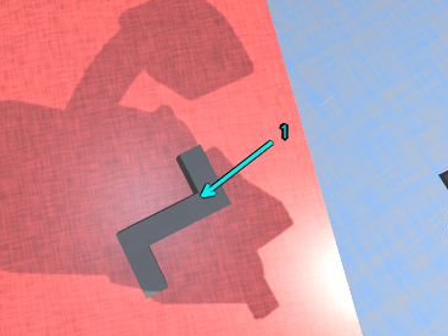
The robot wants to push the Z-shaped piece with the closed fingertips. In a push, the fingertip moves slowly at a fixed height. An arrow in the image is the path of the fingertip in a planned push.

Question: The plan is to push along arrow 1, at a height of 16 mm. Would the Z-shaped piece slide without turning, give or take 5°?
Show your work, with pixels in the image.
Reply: The push goes from (271, 142) to (203, 195).
In the image, it goes mostly left.
The center of mass is at (172, 218).
The push's line passes through the center of mass.
Pushing left, through the center of mass, slides it with almost no turn.
Answer: Yes
